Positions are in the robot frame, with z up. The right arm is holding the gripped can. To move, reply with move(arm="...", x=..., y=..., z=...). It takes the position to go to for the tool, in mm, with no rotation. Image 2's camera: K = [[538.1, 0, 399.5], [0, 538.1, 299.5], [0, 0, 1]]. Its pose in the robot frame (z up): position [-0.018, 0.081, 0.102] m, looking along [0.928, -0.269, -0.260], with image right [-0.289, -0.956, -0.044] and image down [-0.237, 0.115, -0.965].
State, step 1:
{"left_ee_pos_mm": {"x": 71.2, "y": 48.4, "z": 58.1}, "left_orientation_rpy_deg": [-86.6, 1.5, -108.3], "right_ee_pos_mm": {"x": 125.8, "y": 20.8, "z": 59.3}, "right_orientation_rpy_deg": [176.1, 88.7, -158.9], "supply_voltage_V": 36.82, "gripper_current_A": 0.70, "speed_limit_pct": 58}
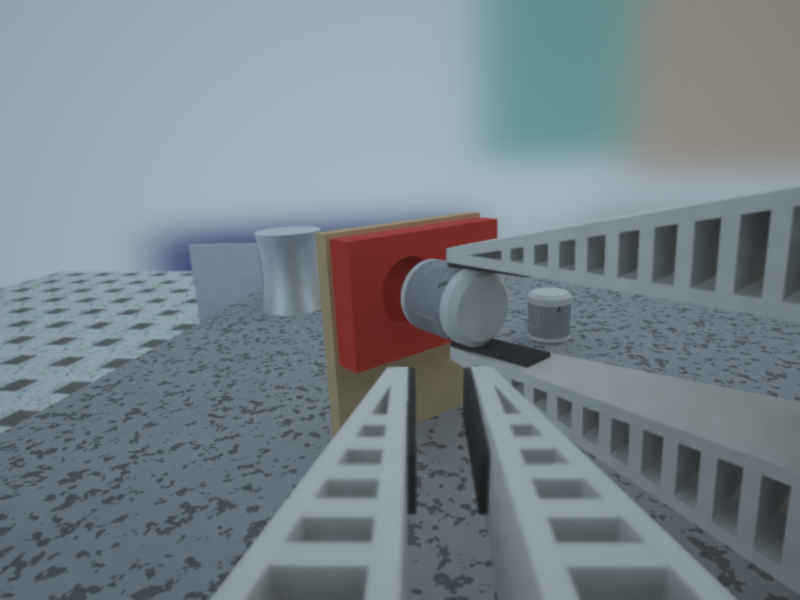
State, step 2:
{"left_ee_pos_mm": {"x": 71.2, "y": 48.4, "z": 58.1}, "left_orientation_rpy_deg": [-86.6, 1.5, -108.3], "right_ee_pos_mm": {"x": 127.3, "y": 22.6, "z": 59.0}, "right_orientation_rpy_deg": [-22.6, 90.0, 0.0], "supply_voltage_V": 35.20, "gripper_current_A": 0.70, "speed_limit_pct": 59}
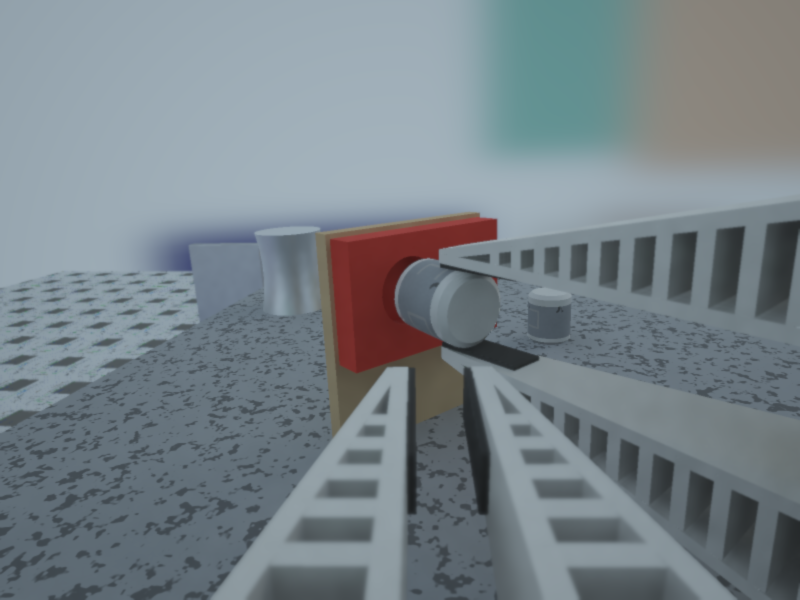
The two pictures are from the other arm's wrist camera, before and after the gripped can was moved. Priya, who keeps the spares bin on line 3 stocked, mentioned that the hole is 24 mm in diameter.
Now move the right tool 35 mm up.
move(arm="right", x=127.3, y=22.6, z=94.0)

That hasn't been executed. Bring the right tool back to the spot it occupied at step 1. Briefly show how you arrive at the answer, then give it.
Now at {"x": 127.3, "y": 22.6, "z": 59.0}
Move by {"x": -1.5, "y": -1.8, "z": 0.3}
x: 127.3 - 1.5 = 125.8
y: 22.6 - 1.8 = 20.8
z: 59.0 + 0.3 = 59.3
Answer: move(arm="right", x=125.8, y=20.8, z=59.3)
